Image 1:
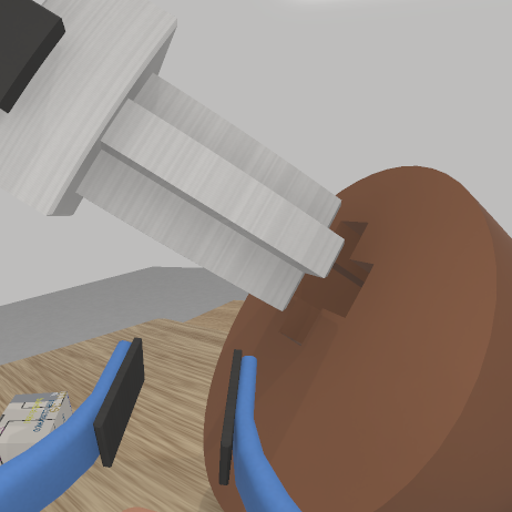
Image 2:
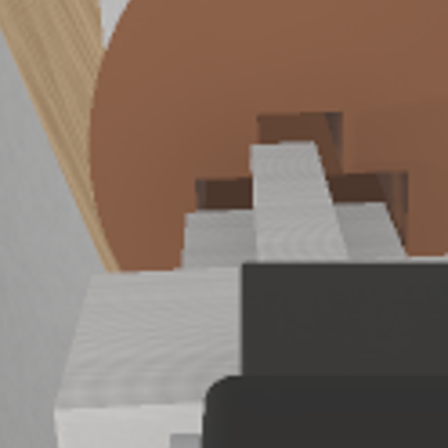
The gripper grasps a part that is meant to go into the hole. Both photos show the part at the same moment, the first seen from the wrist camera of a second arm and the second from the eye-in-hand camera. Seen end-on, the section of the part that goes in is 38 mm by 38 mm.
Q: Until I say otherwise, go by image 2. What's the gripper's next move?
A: Move the part 4 mm right. Then slide it straight in.
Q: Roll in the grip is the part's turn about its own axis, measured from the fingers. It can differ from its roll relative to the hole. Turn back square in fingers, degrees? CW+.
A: +3.0°
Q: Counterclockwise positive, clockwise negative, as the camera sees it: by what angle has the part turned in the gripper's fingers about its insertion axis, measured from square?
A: 3.0°
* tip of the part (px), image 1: x=307, y=254
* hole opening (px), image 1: x=322, y=279
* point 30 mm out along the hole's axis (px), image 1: x=246, y=230
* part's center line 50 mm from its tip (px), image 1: x=167, y=167
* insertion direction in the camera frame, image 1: [0.79, 0.51, 0.34]
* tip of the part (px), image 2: x=285, y=233
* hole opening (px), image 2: x=302, y=214
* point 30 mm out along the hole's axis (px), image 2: x=313, y=277
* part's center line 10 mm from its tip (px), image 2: x=289, y=255
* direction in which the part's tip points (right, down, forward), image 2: [-0.01, -0.36, 0.93]
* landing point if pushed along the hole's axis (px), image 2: x=283, y=216
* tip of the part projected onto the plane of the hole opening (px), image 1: x=327, y=268
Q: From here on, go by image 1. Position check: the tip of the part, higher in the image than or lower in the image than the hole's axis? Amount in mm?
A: higher, 4 mm
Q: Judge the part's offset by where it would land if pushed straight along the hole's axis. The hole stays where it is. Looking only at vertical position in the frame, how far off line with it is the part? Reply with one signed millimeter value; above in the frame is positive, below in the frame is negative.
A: +4 mm
